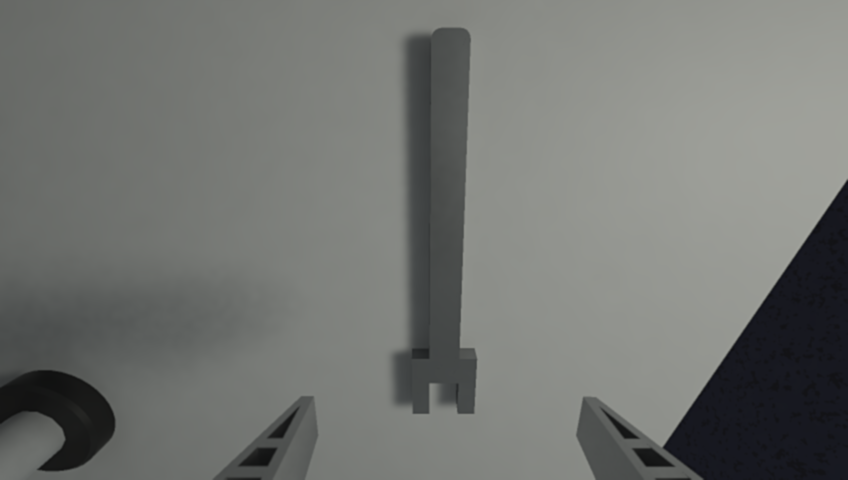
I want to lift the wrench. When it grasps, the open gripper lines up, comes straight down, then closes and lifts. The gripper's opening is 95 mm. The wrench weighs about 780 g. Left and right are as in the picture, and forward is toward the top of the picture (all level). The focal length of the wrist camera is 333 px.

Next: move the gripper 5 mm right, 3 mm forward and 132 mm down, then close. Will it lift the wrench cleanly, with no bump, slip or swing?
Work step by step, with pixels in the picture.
Open fingertips: [377, 268] and [506, 269]
Their height above the table: 5 mm
Way in: clear.
The fingers overlap it by 8 mm from their tips.
Width at the pads: 22 mm
Once gripped, the pads press on it head-on.
Weight: about 780 g
Center of mass: [445, 268], 2 mm horizontally from the middle of where it's gripped
The pads can hold that.
Answer: Yes
